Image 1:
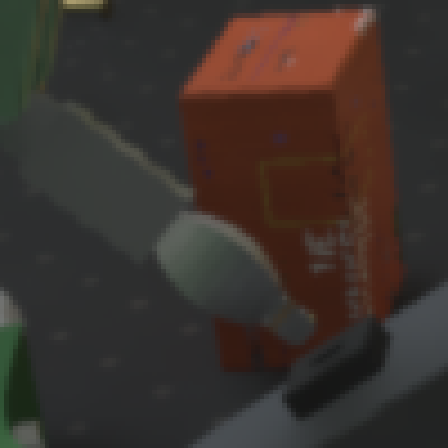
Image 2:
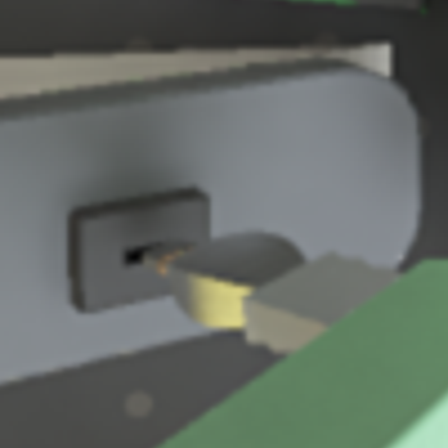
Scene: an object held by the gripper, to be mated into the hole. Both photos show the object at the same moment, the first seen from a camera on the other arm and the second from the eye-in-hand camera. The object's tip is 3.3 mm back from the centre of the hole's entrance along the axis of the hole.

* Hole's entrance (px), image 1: (326,355)
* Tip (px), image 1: (309,335)
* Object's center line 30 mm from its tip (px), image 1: (89,170)
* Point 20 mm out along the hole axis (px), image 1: (216,216)
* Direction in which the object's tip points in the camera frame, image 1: [0.79, 0.58, 0.19]
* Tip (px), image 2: (155,251)
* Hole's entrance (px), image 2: (147,253)
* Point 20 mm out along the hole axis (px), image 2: (221,310)
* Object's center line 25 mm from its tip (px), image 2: (332,307)
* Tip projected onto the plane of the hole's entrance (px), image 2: (144,242)
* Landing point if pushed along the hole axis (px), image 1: (327,358)

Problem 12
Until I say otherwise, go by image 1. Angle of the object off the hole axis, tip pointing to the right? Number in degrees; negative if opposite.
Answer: 14

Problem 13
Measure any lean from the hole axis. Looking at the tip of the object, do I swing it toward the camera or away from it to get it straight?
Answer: Away

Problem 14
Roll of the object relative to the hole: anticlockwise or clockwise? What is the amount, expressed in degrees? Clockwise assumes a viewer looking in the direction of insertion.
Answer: Can't tell exactly from this view: somewhere between 10° clockwise and 19° anticlockwise. A closer look or another angle would help.

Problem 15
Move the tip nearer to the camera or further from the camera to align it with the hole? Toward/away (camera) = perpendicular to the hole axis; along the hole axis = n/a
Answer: Further

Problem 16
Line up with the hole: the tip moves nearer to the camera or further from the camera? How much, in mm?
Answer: Further, 1 mm

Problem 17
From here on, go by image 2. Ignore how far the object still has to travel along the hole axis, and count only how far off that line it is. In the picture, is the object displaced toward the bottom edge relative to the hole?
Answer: No

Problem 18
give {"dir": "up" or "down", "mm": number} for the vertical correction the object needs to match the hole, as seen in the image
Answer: {"dir": "down", "mm": 1}
